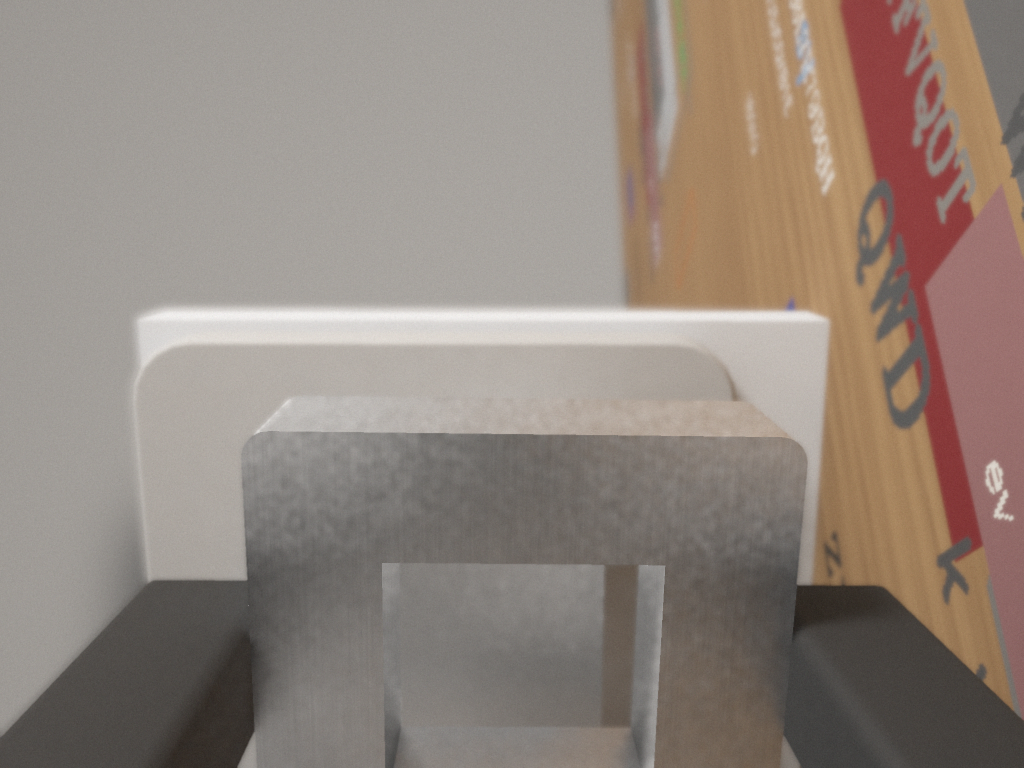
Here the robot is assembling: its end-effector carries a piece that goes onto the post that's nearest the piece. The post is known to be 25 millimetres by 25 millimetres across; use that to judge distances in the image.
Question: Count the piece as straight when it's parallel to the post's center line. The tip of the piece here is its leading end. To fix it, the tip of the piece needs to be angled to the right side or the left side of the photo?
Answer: It needs to be angled to the right side.

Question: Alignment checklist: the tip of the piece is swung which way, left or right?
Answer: left

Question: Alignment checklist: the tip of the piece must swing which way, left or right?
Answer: right

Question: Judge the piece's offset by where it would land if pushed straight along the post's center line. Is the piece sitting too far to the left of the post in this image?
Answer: No

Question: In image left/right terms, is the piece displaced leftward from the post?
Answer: No

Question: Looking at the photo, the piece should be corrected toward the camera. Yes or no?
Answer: No

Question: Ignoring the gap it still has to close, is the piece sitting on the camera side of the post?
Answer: Yes
